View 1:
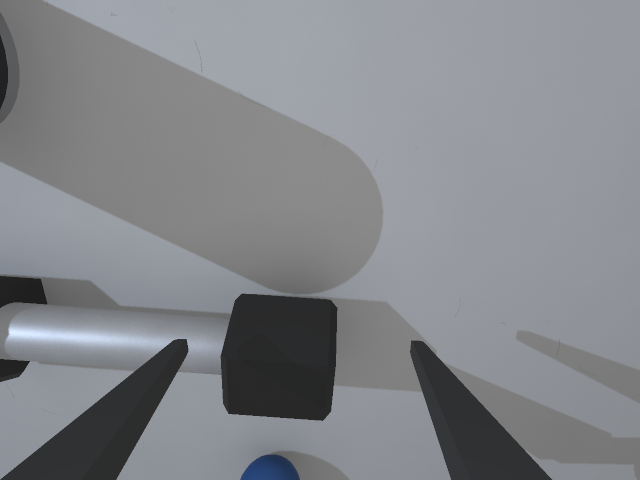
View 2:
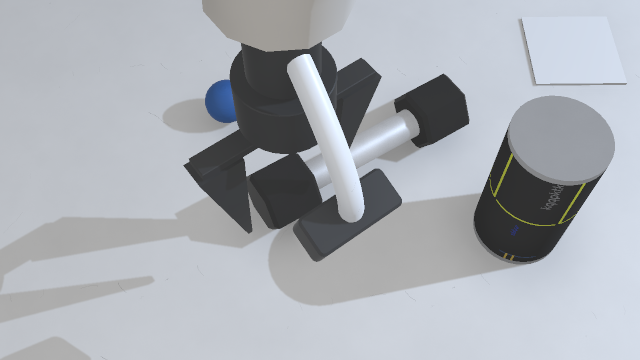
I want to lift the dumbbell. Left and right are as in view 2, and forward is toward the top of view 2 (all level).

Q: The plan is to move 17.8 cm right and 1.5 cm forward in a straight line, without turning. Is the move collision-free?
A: No
